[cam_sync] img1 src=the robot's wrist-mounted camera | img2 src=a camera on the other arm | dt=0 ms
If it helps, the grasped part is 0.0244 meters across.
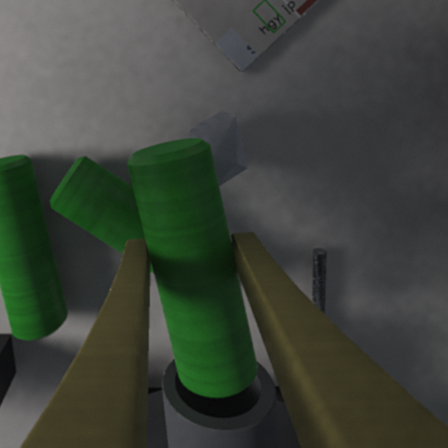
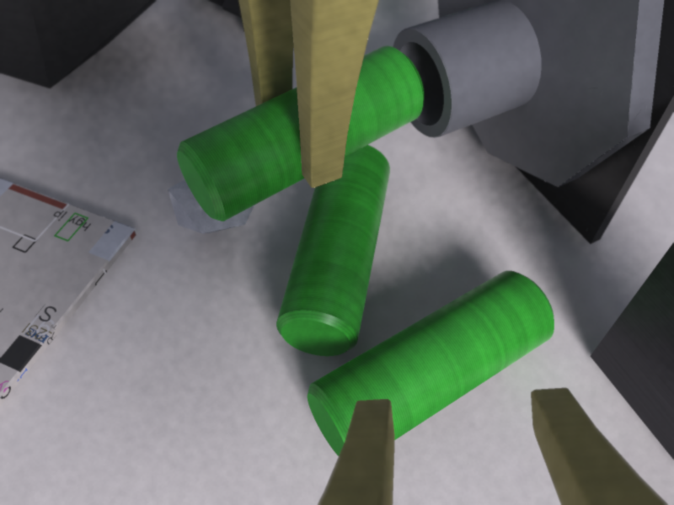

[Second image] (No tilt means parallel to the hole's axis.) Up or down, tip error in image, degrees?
Up 7°
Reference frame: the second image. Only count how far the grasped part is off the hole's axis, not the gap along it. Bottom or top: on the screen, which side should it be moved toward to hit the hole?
bottom
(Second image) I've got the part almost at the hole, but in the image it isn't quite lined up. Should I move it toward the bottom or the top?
bottom
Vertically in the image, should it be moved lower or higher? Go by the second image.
Lower
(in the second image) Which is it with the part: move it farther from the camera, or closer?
Move it farther from the camera, 2 mm.
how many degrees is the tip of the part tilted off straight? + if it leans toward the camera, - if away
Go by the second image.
-4°
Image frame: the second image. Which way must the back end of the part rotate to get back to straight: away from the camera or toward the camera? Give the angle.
Away from the camera, 4°
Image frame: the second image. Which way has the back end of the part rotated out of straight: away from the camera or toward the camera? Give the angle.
Toward the camera, 4°
